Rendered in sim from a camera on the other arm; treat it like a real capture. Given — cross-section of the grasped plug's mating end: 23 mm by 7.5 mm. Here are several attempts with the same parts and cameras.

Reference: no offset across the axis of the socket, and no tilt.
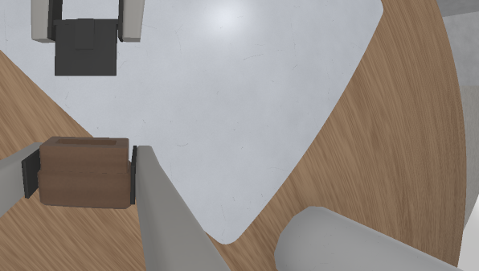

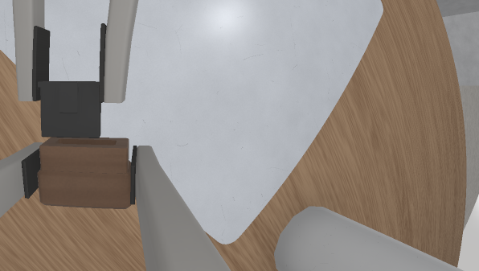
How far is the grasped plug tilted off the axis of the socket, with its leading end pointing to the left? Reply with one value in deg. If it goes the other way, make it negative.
0

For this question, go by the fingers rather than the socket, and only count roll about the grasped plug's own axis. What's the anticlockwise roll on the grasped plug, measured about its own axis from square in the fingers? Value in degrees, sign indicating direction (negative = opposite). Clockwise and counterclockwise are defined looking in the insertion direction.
5

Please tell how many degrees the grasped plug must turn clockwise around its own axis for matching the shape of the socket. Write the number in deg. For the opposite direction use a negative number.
2

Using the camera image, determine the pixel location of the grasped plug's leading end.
(71, 135)

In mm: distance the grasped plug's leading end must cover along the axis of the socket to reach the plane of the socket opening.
2.3 mm

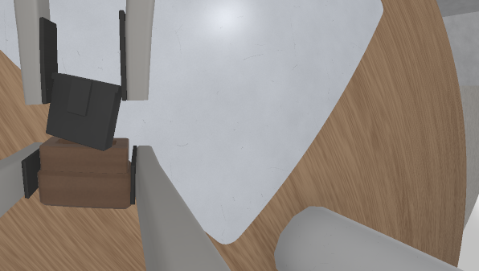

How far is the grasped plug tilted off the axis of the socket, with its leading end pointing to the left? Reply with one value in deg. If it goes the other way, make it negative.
10

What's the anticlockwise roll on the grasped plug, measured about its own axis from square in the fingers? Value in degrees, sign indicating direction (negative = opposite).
-13

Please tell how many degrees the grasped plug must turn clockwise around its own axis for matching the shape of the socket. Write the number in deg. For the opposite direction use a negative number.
-16

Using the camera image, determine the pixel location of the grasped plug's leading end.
(78, 140)

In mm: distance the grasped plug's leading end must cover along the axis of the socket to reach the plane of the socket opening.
3.6 mm
